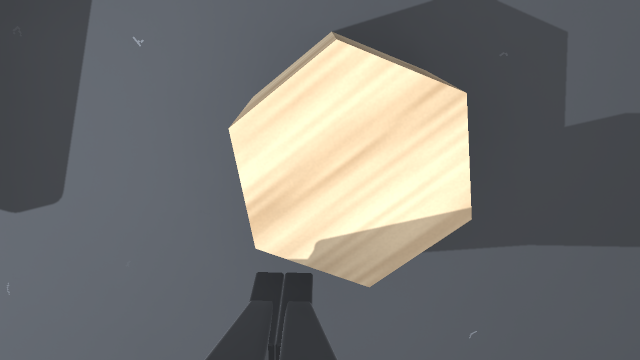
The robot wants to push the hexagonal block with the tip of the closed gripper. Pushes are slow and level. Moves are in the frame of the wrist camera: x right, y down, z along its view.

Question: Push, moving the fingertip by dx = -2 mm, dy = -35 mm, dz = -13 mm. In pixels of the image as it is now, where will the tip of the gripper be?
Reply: (275, 178)

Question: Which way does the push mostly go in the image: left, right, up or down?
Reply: up

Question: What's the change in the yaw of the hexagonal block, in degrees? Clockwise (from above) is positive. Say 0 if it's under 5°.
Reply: 15

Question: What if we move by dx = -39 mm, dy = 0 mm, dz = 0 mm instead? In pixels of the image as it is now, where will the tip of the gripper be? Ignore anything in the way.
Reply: (168, 282)
